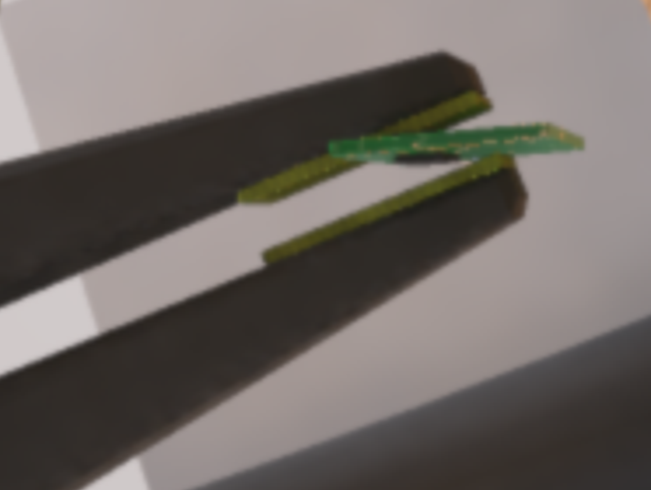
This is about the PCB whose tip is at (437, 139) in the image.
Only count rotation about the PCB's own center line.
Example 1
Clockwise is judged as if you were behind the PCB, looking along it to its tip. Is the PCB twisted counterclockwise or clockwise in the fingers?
Counterclockwise
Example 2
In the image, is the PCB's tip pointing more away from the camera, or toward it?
Toward
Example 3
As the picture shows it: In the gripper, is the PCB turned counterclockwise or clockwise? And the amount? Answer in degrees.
17° clockwise
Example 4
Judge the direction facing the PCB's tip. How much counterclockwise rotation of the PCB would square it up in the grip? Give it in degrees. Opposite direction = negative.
17
